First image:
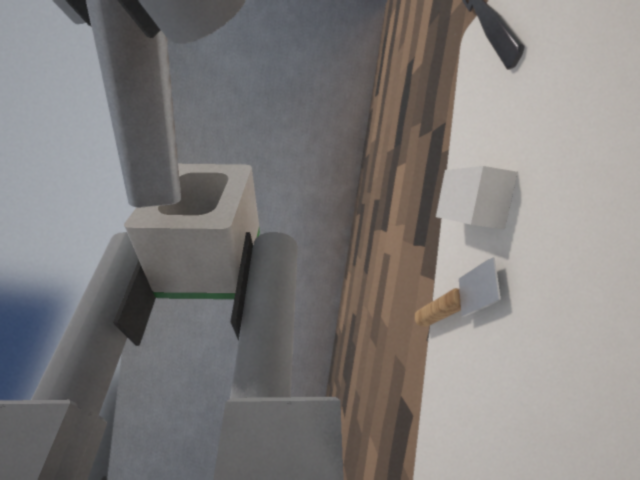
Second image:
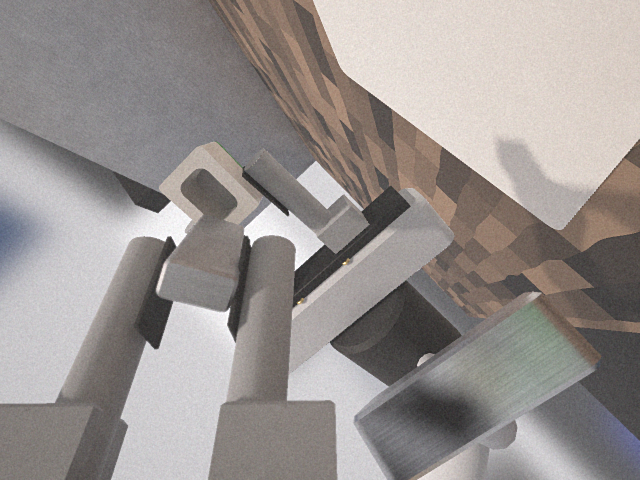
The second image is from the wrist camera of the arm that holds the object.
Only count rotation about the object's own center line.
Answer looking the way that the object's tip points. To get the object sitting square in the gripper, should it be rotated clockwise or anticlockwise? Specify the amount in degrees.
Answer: anticlockwise, 21°

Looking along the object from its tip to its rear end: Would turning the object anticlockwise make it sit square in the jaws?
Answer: no

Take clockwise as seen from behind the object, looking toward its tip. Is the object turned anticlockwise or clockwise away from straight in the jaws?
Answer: clockwise

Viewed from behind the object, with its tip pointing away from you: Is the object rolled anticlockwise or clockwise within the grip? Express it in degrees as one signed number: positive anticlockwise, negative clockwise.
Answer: -21

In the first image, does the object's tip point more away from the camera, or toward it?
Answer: away
